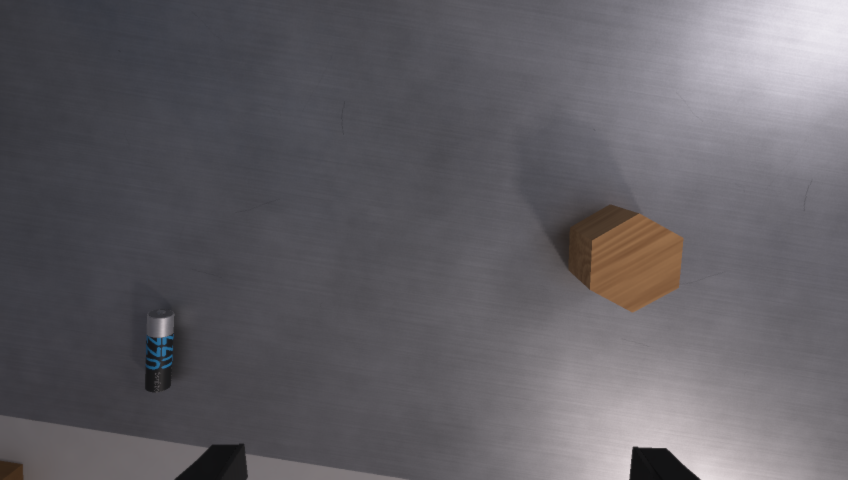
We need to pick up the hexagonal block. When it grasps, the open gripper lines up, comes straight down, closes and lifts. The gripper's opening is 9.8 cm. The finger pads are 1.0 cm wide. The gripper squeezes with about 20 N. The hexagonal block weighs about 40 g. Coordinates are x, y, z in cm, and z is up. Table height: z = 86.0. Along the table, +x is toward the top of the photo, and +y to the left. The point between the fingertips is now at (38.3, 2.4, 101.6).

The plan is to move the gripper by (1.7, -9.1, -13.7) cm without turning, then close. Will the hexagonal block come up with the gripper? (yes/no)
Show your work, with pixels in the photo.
Open fingertips: (512, 262) and (690, 262)
Their height above the table: 1.9 cm
Way in: clear.
The fingers overlap it by 1.8 cm from their tips.
Width at the pads: 4.5 cm
Once gripped, the pads press on it head-on.
Weight: about 40 g
Center of mass: (620, 255), 0.4 cm horizontally from the middle of where it's gripped
The pads can hold that.
Answer: yes
